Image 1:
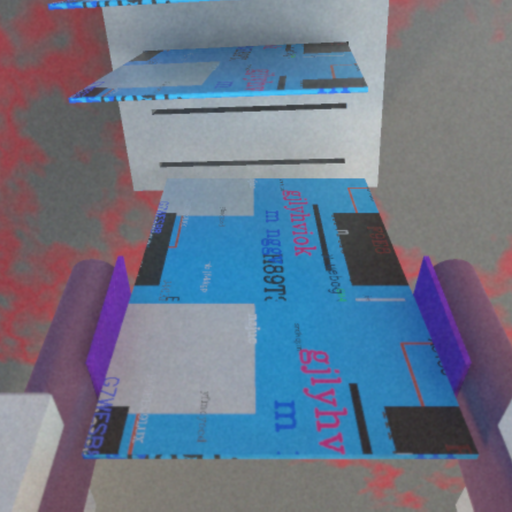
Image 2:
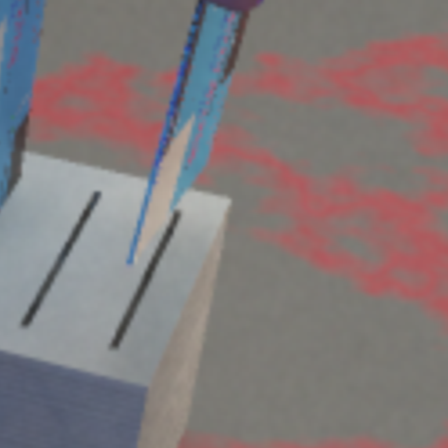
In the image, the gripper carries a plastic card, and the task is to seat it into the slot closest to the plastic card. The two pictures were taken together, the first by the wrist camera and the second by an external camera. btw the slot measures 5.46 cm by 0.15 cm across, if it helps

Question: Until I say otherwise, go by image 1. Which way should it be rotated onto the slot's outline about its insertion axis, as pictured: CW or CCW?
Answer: CCW
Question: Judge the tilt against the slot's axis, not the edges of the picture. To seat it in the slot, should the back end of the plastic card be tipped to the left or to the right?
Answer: left
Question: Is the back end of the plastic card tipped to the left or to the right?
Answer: right
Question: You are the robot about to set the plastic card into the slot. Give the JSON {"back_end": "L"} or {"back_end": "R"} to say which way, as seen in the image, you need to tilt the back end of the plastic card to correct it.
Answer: {"back_end": "L"}
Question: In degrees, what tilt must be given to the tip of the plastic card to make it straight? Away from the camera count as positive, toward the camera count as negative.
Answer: +3°
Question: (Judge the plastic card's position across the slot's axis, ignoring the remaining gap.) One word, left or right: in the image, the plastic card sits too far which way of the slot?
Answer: right
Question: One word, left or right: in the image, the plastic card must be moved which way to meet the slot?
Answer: left
